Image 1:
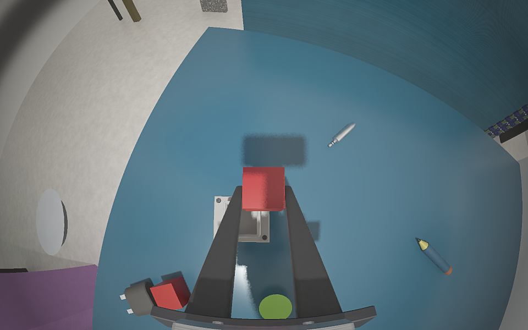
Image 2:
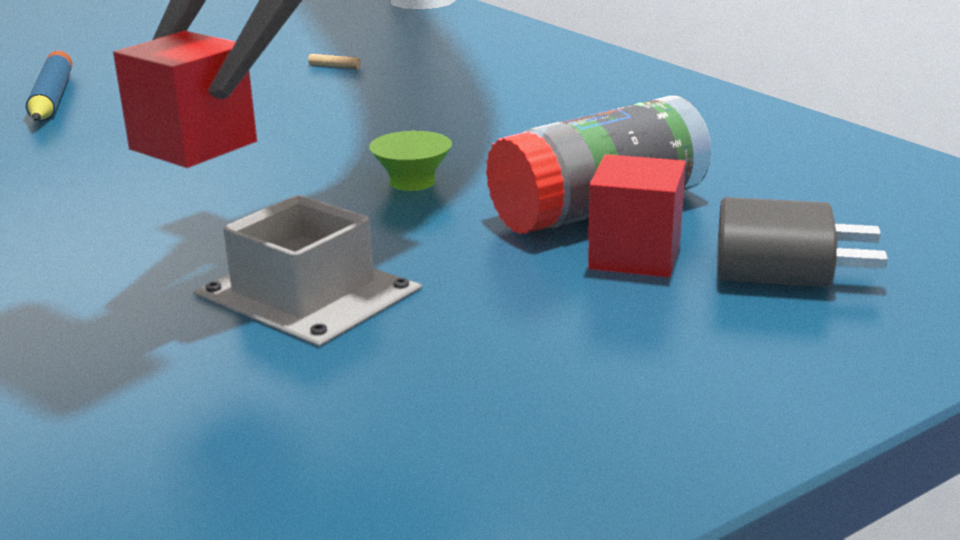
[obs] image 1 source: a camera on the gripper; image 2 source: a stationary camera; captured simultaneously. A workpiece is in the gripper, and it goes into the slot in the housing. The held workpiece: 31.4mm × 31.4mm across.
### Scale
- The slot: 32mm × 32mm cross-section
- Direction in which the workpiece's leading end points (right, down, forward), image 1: [0.00, 0.27, 0.96]
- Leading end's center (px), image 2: (193, 145)
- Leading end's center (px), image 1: (263, 193)
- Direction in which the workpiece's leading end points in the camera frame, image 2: [0.02, 0.89, 0.45]
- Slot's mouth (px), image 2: (296, 222)
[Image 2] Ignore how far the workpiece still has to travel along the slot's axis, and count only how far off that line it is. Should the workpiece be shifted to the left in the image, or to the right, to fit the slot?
It should be shifted to the right.
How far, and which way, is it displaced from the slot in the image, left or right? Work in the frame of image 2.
33 mm left
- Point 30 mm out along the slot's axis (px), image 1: (237, 219)
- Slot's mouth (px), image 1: (241, 219)
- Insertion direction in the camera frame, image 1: [0.00, 0.27, 0.96]
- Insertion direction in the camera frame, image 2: [0.02, 0.89, 0.45]
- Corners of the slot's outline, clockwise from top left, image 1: (226, 204), (256, 204), (256, 234), (226, 234)
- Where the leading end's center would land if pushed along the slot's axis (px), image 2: (205, 228)
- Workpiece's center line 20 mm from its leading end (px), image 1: (263, 190)
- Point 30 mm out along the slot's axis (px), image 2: (288, 144)
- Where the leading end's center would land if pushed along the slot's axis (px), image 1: (263, 197)
